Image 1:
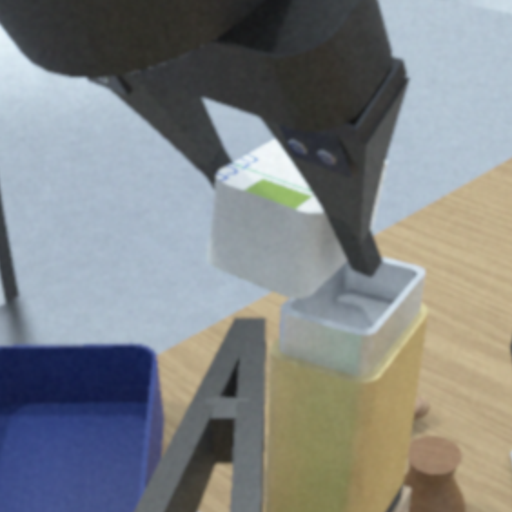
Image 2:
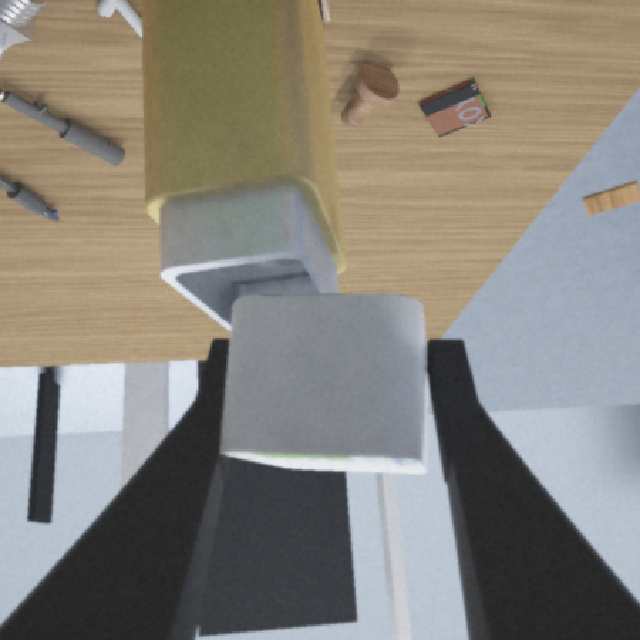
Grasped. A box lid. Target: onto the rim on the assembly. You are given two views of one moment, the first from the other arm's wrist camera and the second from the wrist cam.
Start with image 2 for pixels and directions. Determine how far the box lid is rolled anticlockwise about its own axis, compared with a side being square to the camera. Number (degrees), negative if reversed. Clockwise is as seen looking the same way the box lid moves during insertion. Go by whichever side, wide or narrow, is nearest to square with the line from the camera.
+10
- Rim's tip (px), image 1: (356, 288)
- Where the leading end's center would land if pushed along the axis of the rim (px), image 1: (291, 283)
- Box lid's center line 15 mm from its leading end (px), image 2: (342, 399)
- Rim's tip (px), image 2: (263, 300)
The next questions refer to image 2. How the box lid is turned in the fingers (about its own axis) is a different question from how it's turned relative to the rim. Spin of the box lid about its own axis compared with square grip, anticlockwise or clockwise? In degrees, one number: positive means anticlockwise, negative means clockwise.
+9
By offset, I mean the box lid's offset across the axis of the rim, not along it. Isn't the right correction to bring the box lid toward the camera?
No
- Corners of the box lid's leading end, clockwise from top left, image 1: (198, 261), (285, 198), (376, 231), (302, 304)
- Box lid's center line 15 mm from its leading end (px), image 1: (300, 206)
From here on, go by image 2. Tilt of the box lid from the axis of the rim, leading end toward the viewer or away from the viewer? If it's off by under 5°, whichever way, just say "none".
none
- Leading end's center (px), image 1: (293, 245)
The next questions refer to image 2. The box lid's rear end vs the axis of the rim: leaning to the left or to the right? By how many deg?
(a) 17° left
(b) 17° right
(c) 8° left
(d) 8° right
c
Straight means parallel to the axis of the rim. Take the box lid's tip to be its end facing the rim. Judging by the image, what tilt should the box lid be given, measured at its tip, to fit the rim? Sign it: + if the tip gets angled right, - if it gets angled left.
-8°
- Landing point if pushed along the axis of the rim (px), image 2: (339, 278)
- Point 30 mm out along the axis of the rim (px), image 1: (363, 208)
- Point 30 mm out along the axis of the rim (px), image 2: (271, 416)
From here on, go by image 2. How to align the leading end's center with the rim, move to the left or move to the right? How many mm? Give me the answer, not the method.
19 mm left
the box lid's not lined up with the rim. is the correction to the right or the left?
to the left
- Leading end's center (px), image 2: (344, 336)
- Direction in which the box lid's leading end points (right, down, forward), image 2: [0.04, -0.97, 0.22]
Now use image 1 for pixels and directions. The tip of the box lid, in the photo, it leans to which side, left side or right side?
left
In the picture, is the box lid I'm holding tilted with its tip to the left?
Yes
